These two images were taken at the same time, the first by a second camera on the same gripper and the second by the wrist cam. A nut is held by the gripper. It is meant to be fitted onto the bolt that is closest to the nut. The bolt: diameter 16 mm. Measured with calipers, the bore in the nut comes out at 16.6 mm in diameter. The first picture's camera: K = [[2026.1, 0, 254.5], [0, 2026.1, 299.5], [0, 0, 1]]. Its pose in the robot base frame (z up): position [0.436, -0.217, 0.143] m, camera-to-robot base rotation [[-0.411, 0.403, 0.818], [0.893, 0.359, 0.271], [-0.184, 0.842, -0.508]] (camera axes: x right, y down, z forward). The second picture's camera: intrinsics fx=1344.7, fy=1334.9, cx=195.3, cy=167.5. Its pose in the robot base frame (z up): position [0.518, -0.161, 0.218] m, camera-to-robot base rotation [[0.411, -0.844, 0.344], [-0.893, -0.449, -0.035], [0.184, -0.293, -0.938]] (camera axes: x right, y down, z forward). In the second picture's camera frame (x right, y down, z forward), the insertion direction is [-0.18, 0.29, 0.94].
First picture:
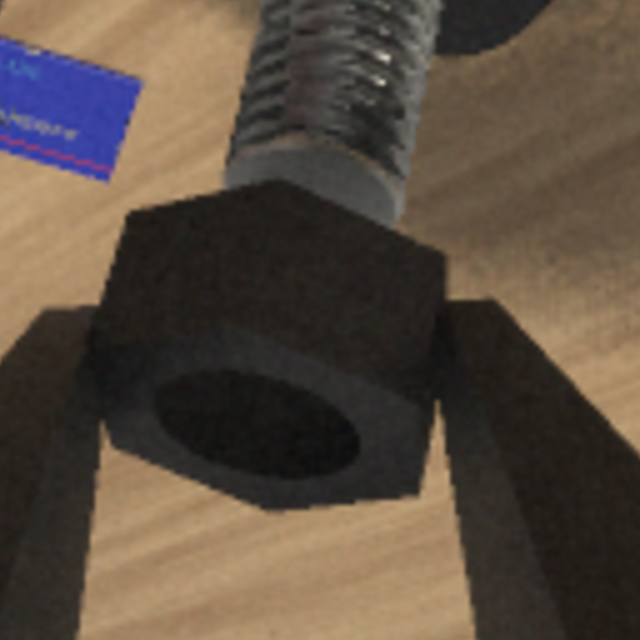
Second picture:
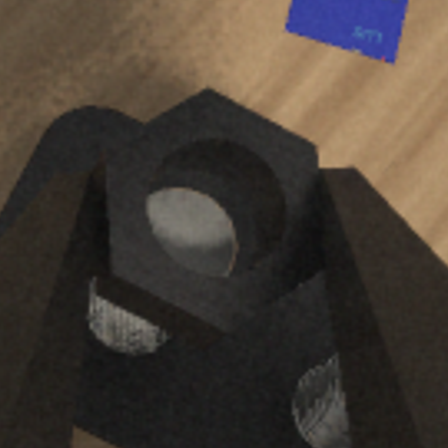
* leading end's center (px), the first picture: (292, 282)
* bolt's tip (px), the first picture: (310, 201)
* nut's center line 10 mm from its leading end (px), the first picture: (265, 387)
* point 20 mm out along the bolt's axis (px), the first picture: (267, 408)
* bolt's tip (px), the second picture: (180, 242)
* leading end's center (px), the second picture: (192, 233)
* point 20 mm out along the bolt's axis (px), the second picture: (209, 202)
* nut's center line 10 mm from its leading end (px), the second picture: (210, 214)
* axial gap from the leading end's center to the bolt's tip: 8.8 mm
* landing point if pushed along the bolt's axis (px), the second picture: (180, 250)
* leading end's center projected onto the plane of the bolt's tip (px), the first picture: (310, 194)
